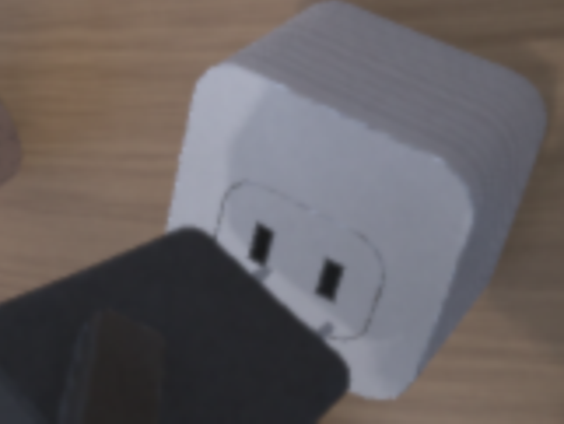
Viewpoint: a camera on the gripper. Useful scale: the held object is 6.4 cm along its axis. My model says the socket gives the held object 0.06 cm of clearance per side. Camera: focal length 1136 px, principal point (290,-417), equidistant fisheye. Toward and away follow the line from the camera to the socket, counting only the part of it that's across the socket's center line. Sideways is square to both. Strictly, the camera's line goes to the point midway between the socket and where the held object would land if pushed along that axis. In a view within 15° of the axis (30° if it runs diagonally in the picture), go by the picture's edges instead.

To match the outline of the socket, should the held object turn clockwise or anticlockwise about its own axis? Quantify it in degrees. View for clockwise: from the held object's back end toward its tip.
16° anticlockwise
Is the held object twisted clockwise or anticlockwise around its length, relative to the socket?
clockwise
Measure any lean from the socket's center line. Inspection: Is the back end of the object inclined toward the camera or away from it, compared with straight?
The back end is inclined 11° toward the camera.
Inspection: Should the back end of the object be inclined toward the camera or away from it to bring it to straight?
The back end should be inclined 11° away from the camera.
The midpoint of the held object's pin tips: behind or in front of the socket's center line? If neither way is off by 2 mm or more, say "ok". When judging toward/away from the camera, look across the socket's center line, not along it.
in front
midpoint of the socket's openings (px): (294,263)
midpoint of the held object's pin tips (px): (290,308)
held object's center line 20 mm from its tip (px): (218,355)
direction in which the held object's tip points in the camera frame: [0.47, 0.21, 0.86]
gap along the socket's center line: 12 mm
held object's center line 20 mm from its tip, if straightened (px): (214,379)
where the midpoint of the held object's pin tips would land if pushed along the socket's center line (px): (330,269)
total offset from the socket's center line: 6 mm
